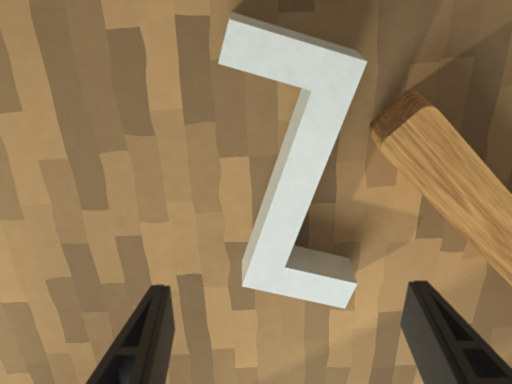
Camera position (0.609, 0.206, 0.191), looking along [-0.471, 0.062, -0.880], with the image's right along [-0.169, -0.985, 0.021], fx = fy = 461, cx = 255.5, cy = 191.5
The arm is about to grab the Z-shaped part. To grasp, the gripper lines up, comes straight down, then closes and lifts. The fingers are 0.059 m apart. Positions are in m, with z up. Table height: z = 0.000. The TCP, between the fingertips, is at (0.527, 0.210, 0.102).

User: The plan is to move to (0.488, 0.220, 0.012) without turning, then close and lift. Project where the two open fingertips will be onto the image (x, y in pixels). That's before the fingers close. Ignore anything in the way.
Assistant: (199, 240) and (326, 238)

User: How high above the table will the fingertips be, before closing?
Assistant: 0.012 m

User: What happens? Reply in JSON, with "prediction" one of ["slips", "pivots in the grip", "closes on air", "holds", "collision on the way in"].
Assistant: {"prediction": "holds"}
